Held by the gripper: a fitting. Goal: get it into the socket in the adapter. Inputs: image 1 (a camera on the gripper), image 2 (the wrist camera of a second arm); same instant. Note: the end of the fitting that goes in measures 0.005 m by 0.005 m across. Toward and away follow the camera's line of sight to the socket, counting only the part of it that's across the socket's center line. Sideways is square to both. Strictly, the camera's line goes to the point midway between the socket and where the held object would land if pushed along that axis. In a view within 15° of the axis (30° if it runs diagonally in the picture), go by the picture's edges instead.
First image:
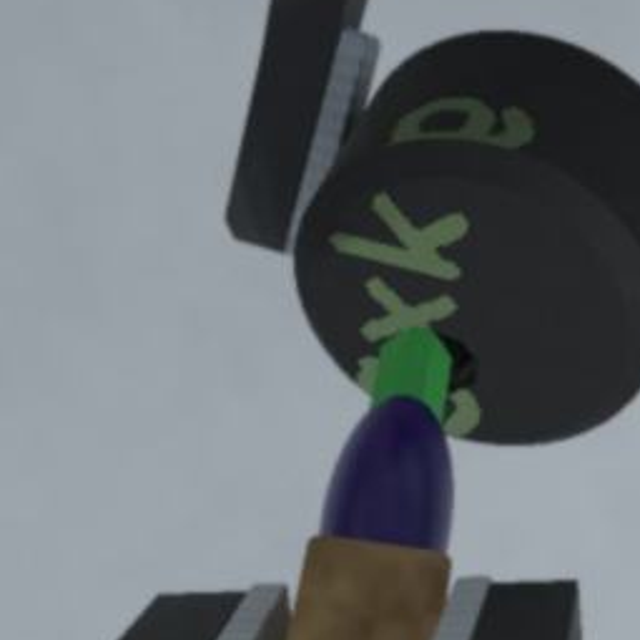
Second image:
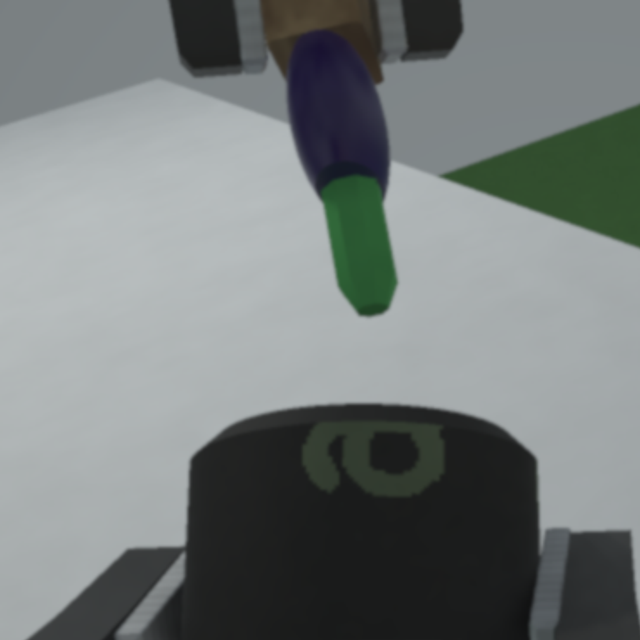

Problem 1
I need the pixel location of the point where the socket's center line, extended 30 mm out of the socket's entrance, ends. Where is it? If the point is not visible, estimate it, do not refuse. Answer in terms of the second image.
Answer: [397, 167]
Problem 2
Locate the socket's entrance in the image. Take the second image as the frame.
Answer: [397, 460]
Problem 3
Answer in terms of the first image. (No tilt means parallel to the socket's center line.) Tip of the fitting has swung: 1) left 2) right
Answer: 1
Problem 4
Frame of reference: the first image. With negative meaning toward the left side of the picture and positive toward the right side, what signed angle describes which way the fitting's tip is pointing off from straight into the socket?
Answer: -10°
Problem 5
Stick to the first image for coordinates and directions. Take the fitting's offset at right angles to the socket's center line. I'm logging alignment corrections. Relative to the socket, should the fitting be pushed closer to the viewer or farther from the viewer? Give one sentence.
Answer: It should be pushed farther from the viewer.
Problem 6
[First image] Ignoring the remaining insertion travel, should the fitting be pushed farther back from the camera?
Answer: Yes.
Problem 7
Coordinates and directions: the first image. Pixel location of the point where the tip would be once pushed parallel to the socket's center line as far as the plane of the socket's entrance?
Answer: [458, 257]
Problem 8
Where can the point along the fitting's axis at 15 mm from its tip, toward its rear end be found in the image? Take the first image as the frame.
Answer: [393, 487]
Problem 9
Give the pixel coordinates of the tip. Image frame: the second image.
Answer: [372, 310]
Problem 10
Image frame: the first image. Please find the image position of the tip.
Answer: [418, 340]
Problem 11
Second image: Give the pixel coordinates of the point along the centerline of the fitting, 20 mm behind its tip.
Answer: [336, 111]
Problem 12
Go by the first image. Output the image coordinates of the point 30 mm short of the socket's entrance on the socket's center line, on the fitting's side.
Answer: [319, 634]
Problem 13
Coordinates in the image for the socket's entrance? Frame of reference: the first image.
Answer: [441, 363]
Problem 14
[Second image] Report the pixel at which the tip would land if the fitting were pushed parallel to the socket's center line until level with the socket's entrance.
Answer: [372, 428]
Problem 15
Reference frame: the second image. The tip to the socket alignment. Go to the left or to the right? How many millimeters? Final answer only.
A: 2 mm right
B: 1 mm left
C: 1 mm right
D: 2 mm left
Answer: A
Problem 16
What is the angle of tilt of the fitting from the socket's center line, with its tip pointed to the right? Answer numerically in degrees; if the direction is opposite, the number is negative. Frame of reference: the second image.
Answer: 10
